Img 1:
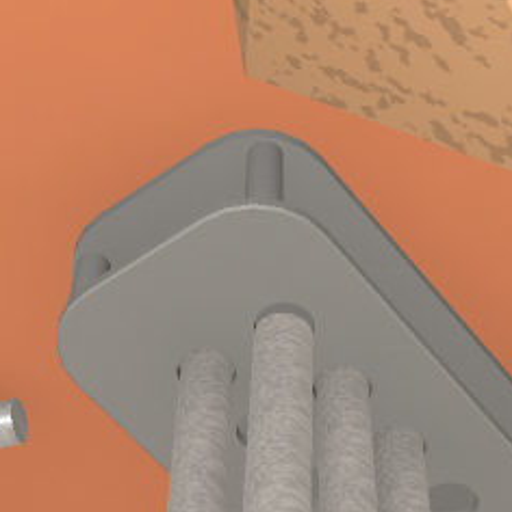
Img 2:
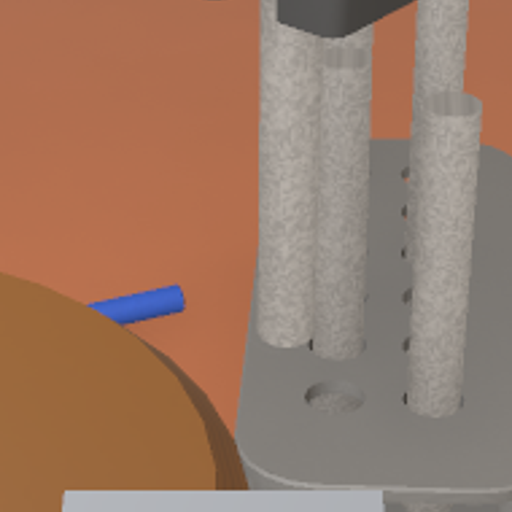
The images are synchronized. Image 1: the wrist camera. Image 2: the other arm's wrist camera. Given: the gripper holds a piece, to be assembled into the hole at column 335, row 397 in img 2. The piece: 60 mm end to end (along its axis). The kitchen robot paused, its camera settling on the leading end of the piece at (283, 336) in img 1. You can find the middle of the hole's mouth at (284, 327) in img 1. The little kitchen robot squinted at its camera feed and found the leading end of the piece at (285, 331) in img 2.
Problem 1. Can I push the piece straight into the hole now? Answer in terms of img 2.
No. Move the piece 6.5 mm to the right and 8.3 mm further from the camera. Then guide it straight in.
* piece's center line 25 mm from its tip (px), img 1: (278, 482)
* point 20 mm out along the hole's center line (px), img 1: (283, 428)
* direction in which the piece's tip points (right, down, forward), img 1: [0.07, -0.53, 0.85]
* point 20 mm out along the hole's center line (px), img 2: (338, 266)
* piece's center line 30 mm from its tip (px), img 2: (290, 110)
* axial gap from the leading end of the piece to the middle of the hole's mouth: 15.4 mm
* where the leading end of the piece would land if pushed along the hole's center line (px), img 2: (285, 432)
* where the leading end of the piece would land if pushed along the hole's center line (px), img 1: (283, 262)

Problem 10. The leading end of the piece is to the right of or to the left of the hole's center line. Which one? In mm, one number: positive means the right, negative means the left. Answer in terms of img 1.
-0.1

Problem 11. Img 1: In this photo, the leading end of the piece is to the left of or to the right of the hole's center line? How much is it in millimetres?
left, 0.1 mm
